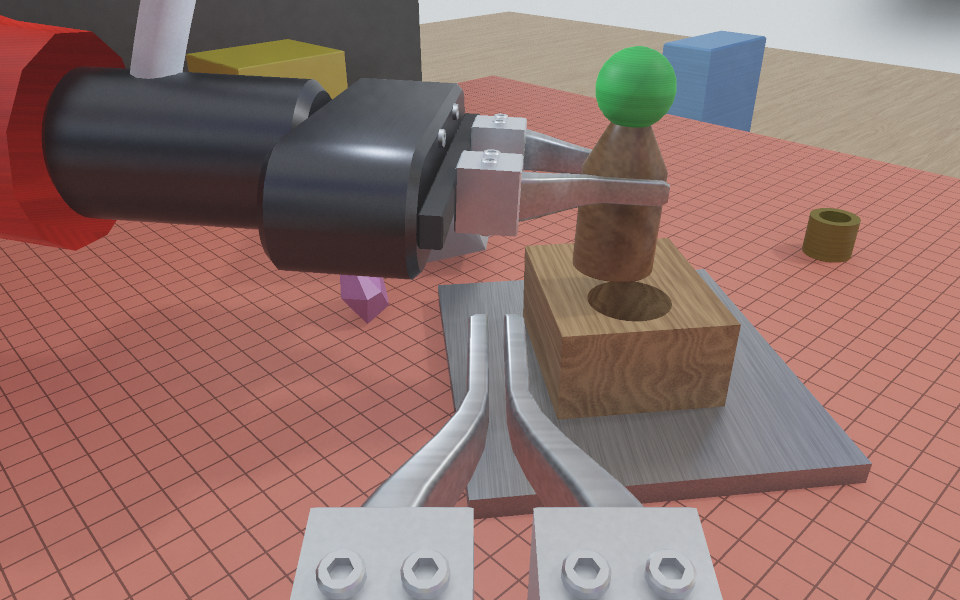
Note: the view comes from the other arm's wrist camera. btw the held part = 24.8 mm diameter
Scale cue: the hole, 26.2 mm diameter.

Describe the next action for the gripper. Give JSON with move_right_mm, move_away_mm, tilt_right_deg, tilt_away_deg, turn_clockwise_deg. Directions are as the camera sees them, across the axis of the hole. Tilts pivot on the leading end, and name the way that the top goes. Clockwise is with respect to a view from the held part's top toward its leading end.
{"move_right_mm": 6.4, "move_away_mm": -3.7, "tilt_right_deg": -2, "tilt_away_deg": -3, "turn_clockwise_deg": 0}
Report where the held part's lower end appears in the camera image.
[611, 266]
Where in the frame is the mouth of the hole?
[629, 300]
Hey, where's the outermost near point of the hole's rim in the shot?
[627, 320]
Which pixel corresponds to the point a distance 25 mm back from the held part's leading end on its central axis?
[622, 189]
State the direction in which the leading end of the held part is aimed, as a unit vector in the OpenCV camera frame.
[-0.04, 0.89, 0.45]
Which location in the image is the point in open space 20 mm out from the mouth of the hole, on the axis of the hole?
[635, 241]
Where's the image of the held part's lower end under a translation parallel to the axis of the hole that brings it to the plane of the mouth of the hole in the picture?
[609, 292]
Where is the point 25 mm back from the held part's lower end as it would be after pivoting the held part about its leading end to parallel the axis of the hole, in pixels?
[618, 190]
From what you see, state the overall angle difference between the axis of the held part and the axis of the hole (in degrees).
4
